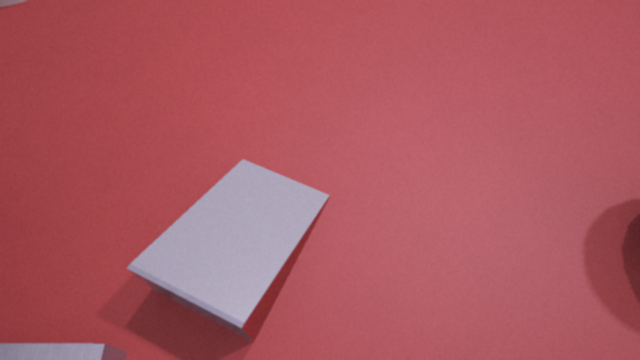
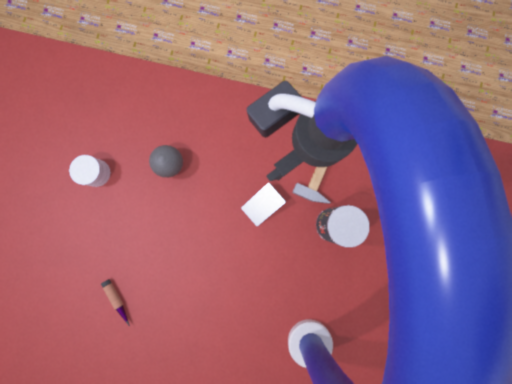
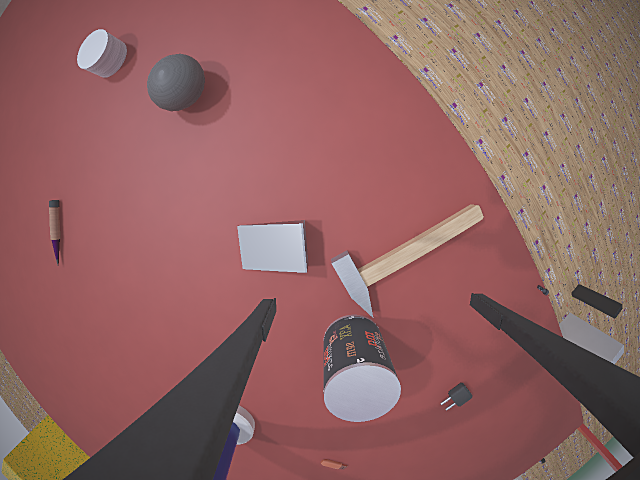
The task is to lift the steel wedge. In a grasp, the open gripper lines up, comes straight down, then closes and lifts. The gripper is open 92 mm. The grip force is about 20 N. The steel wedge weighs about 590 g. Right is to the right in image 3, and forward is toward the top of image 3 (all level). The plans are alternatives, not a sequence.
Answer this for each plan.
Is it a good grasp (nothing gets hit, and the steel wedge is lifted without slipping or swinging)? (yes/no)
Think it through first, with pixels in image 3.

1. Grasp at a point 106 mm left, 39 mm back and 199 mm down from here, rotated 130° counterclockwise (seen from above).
Open fingertips: (226, 237) and (279, 295)
Their height above the table: 7 mm
Way in: clear.
The fingers overlap it by 3 mm from their tips.
They meet a corner or a slope.
That's too steep for friction to hold.
Answer: no

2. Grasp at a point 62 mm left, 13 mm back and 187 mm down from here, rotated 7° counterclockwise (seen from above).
Open fingertips: (247, 251) and (330, 242)
Their height above the table: 19 mm
Way in: clear.
The fingers overlap it by 15 mm from their tips.
They meet a corner or a slope.
That's too steep for friction to hold.
Answer: no
